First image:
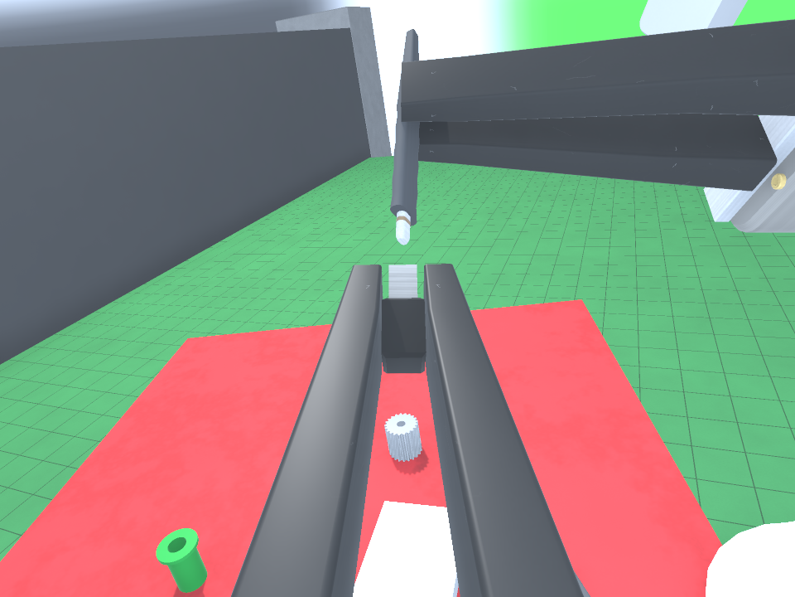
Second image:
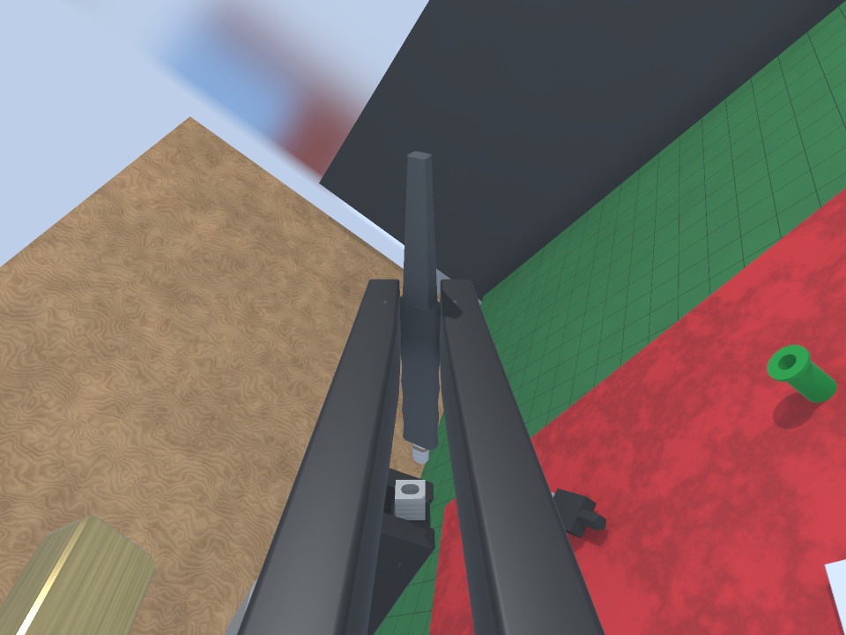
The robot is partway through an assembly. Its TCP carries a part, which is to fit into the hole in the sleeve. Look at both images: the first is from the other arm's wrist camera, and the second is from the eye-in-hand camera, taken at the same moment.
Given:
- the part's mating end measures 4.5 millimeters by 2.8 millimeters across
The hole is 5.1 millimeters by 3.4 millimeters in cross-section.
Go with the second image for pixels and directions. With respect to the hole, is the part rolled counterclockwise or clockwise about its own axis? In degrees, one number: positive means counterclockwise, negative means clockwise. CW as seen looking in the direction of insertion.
-29.5
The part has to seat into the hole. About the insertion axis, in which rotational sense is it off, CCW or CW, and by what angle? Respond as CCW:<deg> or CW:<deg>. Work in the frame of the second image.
CW:29.5
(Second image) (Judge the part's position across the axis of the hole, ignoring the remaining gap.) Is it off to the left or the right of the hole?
right
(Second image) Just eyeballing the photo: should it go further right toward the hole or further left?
It should go further left.
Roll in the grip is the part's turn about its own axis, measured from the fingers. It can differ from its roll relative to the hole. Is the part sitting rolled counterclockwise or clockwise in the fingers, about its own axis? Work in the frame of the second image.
Clockwise
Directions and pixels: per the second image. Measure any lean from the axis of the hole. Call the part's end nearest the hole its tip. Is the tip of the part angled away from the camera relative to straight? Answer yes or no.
yes
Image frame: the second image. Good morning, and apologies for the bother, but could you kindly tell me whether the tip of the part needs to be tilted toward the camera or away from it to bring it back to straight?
Toward
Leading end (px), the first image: (402, 241)
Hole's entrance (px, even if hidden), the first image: (402, 273)
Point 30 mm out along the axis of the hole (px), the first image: (401, 179)
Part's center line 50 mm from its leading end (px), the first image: (408, 106)
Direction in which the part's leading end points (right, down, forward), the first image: [-0.04, 0.88, -0.47]
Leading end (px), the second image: (420, 460)
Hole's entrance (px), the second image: (410, 489)
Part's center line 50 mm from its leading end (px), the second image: (420, 308)
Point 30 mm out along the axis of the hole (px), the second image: (408, 409)
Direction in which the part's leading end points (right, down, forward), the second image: [0.00, 0.81, 0.59]
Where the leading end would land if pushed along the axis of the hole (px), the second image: (420, 489)
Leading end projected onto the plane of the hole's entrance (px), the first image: (402, 279)
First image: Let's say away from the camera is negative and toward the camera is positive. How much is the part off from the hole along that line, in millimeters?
-2.9 mm
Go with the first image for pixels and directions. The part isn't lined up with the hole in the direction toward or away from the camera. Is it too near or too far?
Too far
